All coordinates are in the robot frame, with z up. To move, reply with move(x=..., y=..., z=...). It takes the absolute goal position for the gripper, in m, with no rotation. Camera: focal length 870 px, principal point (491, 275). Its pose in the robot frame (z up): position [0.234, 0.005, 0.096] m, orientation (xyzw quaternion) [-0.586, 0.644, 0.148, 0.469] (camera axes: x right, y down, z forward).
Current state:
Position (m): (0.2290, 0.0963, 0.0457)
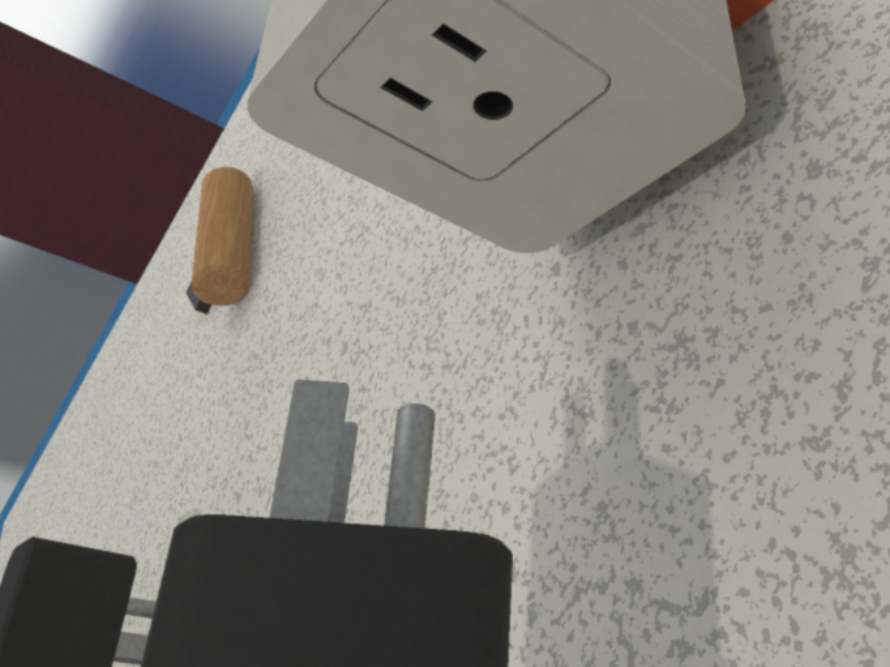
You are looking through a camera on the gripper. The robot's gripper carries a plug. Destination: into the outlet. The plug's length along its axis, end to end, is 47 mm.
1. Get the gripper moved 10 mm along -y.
move(x=0.2290, y=0.0863, z=0.0457)
